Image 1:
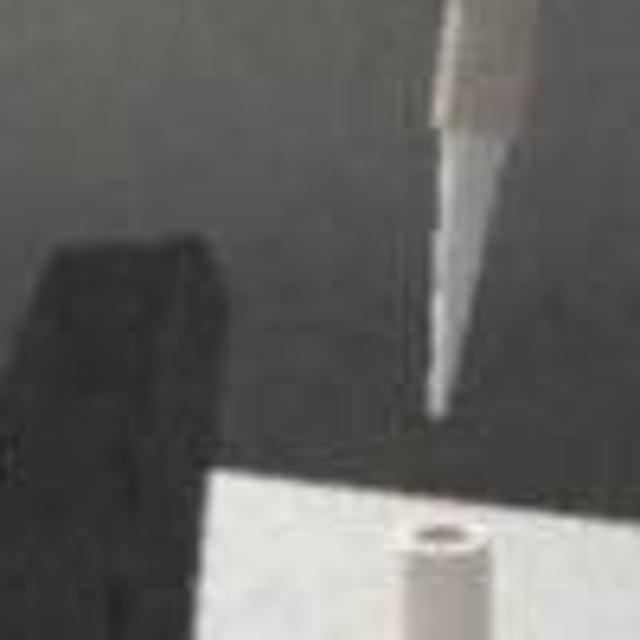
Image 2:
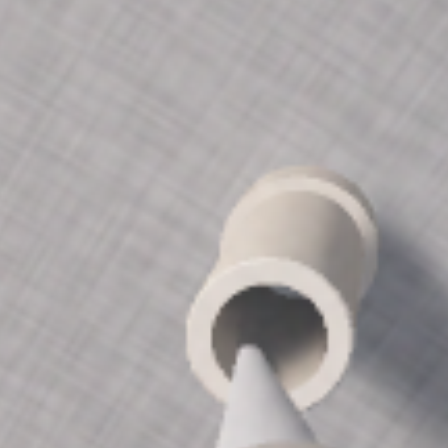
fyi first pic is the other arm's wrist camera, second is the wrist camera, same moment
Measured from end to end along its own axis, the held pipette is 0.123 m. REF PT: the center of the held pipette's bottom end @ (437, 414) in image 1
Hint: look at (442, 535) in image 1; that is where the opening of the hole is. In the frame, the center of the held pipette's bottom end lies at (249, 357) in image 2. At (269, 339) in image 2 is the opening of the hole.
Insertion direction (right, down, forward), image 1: [-0.02, 0.97, 0.24]
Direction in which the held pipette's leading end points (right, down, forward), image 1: [-0.15, 0.97, 0.20]
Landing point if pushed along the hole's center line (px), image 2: (268, 306)
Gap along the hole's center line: 22.4 mm
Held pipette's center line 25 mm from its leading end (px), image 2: (263, 431)
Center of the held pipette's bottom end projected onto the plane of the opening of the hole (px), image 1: (438, 529)
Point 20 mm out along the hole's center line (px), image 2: (253, 387)
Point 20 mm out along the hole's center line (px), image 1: (441, 432)

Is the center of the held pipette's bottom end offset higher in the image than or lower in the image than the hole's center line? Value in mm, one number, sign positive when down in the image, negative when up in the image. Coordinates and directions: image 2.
-3.8

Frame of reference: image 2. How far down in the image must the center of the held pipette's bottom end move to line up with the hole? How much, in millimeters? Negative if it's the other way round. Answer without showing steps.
3.8
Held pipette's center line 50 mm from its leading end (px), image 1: (474, 149)

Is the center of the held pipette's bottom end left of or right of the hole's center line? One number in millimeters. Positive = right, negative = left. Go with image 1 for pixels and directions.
-0.7

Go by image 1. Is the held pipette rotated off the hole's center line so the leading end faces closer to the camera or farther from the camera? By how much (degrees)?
Closer, 1°
